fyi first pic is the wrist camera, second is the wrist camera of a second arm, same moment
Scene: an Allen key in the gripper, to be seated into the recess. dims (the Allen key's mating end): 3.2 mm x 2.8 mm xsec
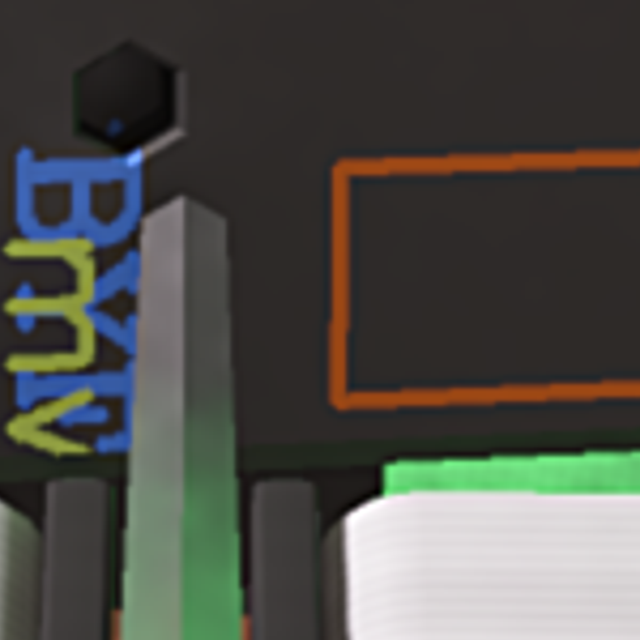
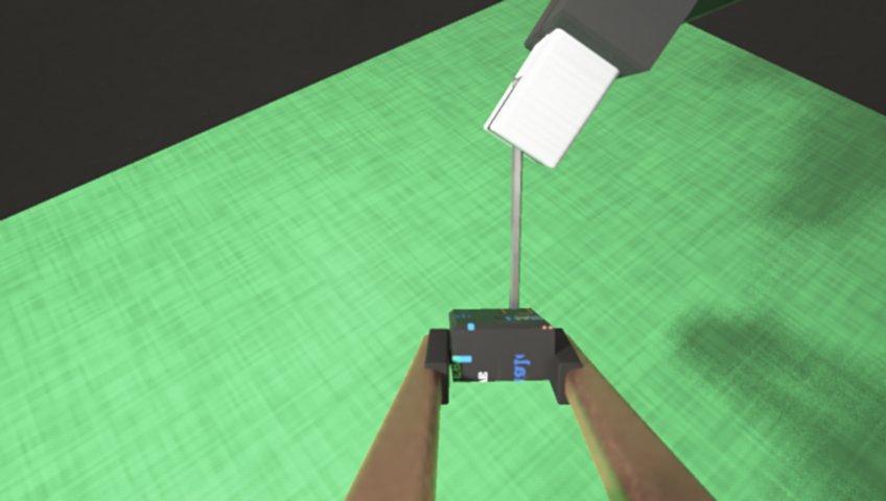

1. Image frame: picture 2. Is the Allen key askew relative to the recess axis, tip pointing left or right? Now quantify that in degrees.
1.5° left
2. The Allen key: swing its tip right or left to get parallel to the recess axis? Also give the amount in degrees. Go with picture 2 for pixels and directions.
1.5° right
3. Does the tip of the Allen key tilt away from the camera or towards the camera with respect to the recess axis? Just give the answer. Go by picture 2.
away
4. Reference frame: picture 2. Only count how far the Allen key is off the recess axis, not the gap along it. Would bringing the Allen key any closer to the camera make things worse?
No
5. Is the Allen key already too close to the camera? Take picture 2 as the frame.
No
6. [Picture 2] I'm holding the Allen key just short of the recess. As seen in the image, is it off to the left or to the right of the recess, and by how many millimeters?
To the right, 4.0 mm
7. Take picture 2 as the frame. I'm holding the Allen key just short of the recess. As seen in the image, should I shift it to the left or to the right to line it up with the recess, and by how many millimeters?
To the left, 4.0 mm
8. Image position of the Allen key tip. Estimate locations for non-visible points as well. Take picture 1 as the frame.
[184, 241]
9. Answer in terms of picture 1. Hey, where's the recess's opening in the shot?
[129, 103]
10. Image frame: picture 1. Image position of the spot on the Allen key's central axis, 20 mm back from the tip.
[183, 412]
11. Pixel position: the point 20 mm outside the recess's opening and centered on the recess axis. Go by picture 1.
[241, 243]
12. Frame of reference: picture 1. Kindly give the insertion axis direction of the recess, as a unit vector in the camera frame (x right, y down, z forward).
[-0.15, -0.16, 0.98]
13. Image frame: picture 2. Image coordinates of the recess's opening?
[500, 317]
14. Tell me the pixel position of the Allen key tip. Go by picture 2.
[514, 308]
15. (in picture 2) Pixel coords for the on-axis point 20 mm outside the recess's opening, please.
[499, 250]
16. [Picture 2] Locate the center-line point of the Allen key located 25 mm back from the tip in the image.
[515, 225]
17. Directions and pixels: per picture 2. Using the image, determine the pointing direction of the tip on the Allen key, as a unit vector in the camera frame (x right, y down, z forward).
[0.01, 0.98, 0.22]
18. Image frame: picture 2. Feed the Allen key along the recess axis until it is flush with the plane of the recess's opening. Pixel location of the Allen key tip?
[514, 316]
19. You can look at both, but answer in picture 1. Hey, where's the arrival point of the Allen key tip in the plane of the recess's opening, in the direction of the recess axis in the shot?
[170, 223]
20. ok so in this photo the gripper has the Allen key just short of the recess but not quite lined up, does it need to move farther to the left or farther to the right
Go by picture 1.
farther to the left
